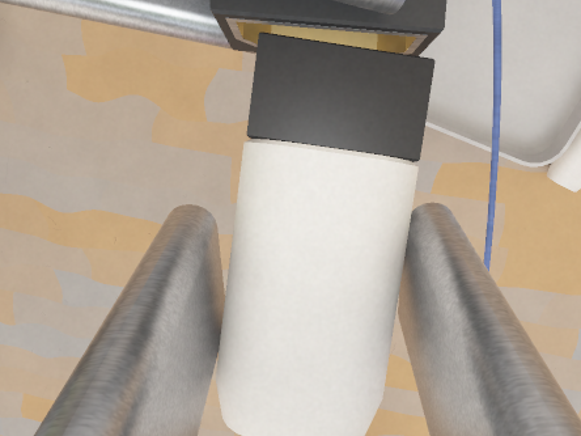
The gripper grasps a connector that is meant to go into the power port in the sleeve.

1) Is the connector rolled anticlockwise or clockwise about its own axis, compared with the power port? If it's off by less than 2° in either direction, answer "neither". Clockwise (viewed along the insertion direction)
neither

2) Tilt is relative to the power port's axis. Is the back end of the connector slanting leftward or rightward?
It slants leftward.

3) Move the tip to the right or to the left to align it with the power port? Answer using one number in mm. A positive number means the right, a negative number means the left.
-2.9

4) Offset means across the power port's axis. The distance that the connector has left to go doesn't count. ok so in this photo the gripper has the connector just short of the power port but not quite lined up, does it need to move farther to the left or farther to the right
farther to the left
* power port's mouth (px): [325, 42]
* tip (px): [345, 56]
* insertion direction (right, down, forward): [0.06, -0.99, -0.10]
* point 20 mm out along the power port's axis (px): [316, 182]
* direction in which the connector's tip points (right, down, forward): [0.14, -0.99, -0.09]
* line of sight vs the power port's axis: 75°
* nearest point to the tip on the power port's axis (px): [324, 55]
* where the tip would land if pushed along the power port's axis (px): [345, 44]
